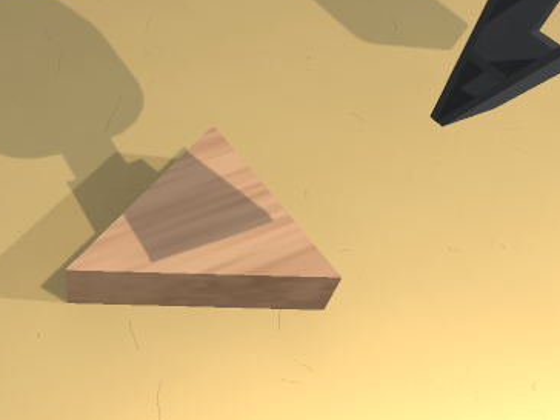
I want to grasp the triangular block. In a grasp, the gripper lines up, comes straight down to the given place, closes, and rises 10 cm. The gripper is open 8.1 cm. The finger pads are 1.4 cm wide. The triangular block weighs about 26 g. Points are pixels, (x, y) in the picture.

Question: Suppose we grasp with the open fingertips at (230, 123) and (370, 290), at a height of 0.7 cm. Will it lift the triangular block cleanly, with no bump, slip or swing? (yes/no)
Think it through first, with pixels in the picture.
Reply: Way in: clear.
Between the pads: nothing. They close 0.5 cm to the side of it.
Answer: no
